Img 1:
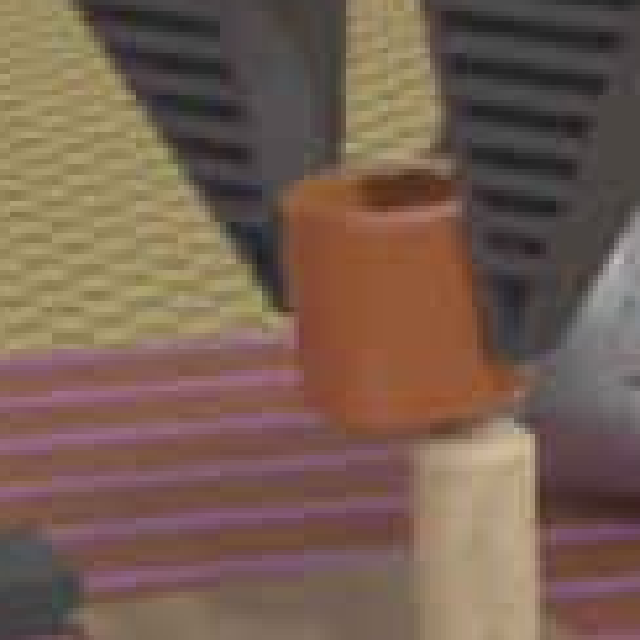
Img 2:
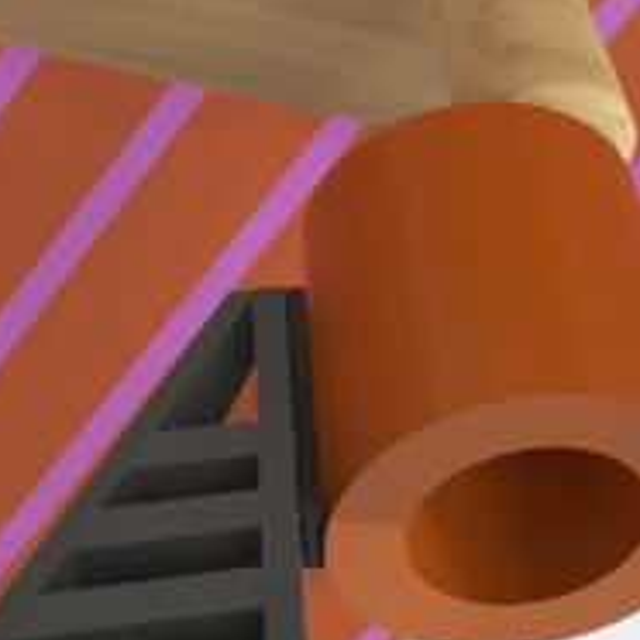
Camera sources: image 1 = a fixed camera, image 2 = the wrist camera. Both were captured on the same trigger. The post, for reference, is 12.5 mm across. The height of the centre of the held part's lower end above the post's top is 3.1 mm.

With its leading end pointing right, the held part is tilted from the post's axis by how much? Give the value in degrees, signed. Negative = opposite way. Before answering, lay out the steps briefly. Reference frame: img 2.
Leading end at [470, 223]
20 mm back along its center line: [527, 515]
If it were straight, that would be at [540, 506]
The difference has a component of 15.5 px left
At about 17.39 px/mm, that's 15.5 / 17.39 = 0.9 mm
Its tail end leans asin(0.9 / 20) = 3° that way, so its leading end points right
Final answer: 3
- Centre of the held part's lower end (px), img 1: [414, 388]
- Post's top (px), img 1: [472, 429]
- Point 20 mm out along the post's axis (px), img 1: [468, 237]
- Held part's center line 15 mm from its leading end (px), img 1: [403, 245]
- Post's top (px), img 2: [558, 166]
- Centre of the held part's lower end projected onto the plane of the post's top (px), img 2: [461, 188]
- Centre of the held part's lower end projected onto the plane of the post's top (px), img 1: [415, 417]
